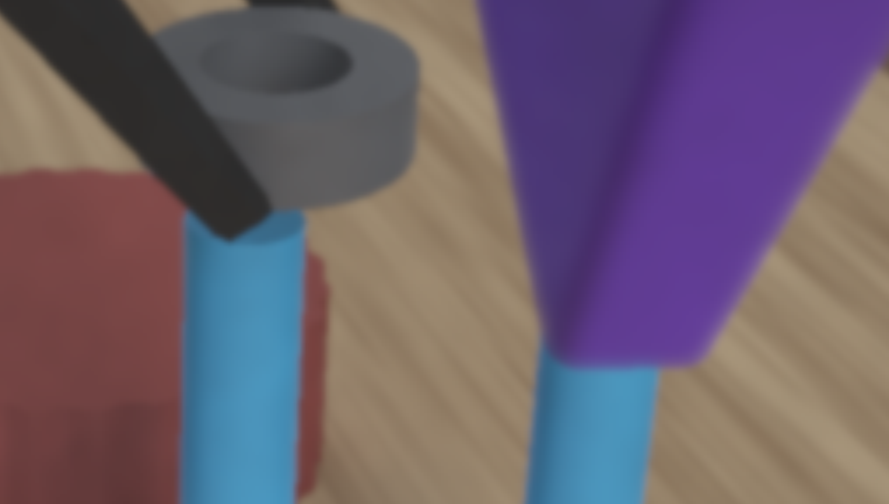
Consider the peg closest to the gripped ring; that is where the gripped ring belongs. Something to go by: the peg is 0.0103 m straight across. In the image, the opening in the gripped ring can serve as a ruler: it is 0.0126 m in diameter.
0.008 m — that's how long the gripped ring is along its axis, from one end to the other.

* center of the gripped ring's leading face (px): (273, 147)
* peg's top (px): (245, 218)
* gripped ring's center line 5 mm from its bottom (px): (275, 93)
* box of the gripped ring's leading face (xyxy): [134, 89, 415, 212]
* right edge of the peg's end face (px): (305, 220)
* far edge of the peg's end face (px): (246, 192)
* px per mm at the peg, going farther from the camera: 5.1
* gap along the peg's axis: 6.6 mm
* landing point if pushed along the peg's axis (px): (271, 217)
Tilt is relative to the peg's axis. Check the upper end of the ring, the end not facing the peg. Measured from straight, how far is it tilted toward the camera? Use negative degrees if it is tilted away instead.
2°
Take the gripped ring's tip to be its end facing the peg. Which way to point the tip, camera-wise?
Toward the camera.
